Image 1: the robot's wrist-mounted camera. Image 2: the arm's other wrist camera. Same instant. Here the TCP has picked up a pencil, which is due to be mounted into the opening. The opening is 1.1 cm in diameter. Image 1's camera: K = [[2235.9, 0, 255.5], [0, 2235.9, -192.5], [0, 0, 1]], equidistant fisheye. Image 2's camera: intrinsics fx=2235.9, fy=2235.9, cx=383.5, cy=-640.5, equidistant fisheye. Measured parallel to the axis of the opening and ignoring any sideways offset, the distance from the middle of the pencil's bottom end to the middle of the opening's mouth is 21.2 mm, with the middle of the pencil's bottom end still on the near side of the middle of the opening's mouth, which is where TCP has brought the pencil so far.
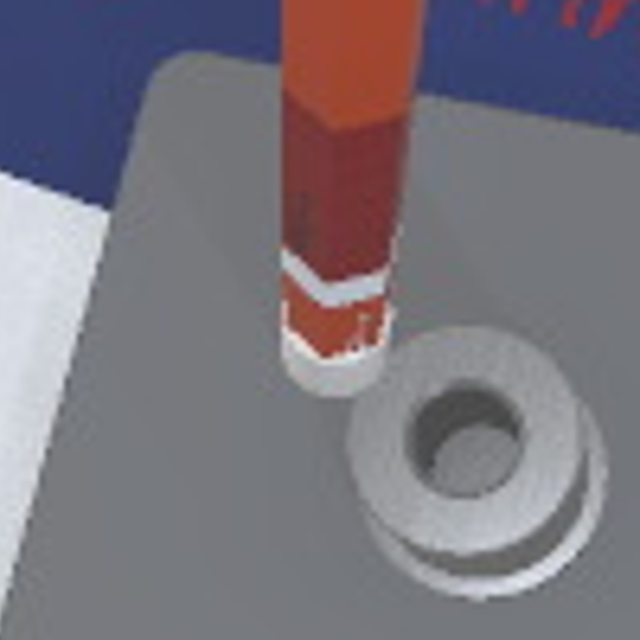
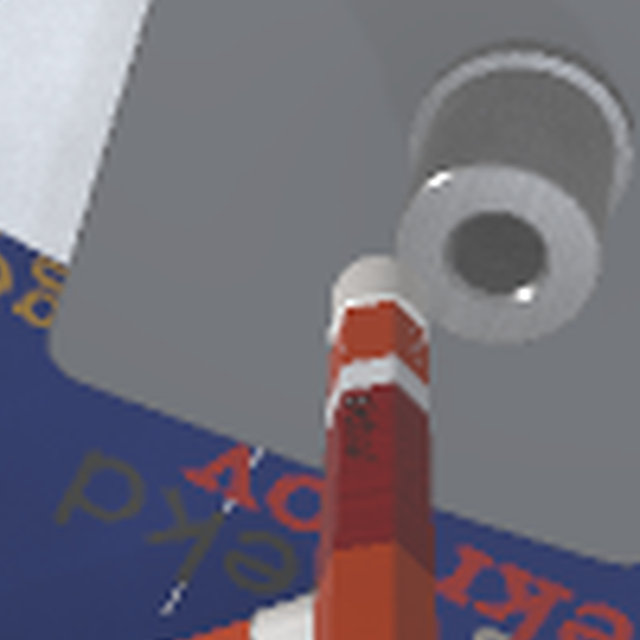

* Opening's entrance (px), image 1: (464, 438)
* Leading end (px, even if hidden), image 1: (334, 350)
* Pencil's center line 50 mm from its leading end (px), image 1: (347, 141)
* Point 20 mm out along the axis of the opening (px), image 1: (449, 406)
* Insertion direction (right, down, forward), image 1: [0.16, 0.42, 0.90]
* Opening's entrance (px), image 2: (496, 257)
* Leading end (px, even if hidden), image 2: (379, 294)
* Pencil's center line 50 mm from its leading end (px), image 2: (376, 516)
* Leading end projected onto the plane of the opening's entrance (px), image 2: (408, 206)
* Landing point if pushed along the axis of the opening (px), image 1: (360, 388)
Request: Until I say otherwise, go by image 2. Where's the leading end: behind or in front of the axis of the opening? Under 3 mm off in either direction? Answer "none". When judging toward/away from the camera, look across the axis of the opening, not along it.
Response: In front
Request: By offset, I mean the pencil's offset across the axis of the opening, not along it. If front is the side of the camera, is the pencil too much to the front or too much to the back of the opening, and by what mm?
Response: Too much to the front, 3.7 mm.
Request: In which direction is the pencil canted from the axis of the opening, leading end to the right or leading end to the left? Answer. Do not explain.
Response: Left
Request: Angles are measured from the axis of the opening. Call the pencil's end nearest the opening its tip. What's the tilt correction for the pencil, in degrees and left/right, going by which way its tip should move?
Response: 7° right
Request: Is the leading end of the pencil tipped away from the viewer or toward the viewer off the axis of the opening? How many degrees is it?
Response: Away, 8°
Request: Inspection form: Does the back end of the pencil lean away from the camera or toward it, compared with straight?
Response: The back end leans 8° toward the camera.
